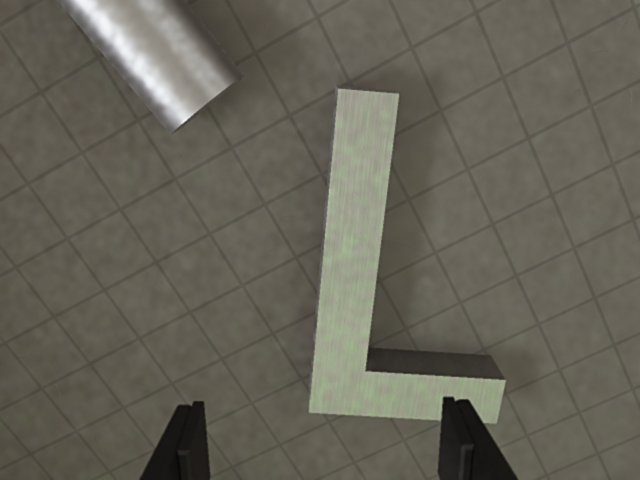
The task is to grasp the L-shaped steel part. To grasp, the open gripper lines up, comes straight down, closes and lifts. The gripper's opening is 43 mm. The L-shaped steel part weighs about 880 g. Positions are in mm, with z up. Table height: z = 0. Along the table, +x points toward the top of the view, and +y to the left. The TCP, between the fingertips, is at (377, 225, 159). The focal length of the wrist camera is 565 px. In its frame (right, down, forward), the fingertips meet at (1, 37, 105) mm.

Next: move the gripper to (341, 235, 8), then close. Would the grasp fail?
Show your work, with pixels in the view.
Open fingertips: (246, 291) and (340, 290)
Their height above the table: 8 mm
Way in: a finger hits the L-shaped steel part at (345, 319).
Answer: Yes.

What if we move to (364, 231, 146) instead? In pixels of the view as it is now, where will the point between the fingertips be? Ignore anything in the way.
(295, 451)

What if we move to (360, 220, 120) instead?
(338, 396)

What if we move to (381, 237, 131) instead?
(269, 344)

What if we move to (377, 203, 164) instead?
(446, 450)
